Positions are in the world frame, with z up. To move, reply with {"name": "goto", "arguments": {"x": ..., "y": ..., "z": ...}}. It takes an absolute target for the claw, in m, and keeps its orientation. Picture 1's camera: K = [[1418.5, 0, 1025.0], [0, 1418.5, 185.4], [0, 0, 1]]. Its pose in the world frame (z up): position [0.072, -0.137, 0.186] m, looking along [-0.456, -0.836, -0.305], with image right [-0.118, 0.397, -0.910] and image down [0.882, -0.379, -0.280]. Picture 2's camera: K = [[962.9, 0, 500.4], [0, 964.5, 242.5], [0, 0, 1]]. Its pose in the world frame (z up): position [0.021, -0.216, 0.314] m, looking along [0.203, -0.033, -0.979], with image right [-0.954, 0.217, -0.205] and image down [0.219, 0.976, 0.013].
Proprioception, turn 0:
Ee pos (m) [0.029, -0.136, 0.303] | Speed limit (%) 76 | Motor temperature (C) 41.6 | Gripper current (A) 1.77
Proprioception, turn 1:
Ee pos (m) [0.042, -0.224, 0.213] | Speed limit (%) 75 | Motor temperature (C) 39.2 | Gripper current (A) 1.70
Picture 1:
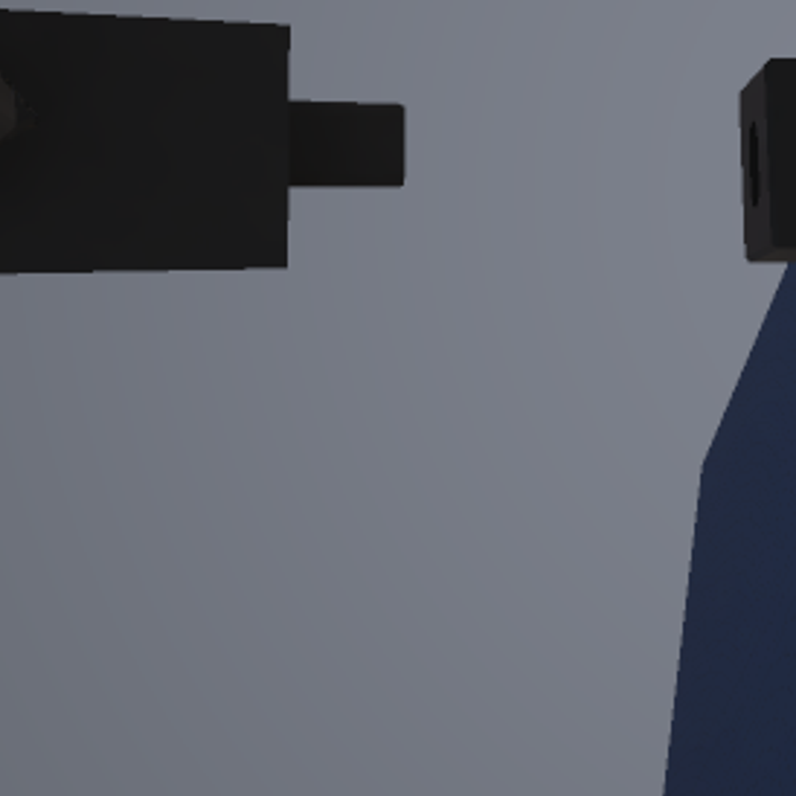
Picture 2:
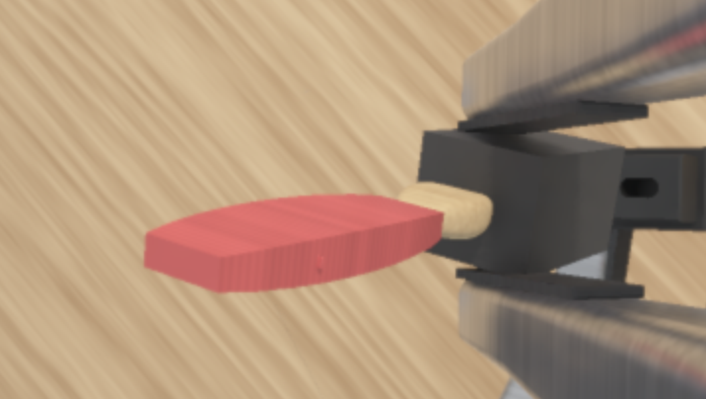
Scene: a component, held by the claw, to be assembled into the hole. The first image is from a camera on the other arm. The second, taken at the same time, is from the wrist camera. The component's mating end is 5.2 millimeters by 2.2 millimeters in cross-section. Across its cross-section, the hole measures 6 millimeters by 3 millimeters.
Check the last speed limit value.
75%
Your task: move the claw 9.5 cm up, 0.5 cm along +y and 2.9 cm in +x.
{"name": "goto", "arguments": {"x": 0.071, "y": -0.219, "z": 0.308}}
